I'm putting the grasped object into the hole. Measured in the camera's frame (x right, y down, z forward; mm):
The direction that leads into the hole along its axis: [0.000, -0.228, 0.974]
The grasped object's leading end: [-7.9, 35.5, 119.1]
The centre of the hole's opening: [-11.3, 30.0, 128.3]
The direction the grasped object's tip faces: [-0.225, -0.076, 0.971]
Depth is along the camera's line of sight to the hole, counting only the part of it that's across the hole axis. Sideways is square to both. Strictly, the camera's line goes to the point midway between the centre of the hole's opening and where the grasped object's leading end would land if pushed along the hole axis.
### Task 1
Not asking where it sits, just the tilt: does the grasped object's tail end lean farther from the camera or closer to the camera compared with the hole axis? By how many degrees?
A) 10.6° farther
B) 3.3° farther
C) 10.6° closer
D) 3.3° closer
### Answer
C
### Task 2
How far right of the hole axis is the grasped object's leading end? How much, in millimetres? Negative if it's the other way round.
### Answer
3.9
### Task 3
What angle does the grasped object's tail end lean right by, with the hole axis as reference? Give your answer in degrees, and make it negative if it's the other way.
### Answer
11.5
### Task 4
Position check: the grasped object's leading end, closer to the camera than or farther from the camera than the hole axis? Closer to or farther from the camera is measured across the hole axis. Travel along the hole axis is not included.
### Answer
farther
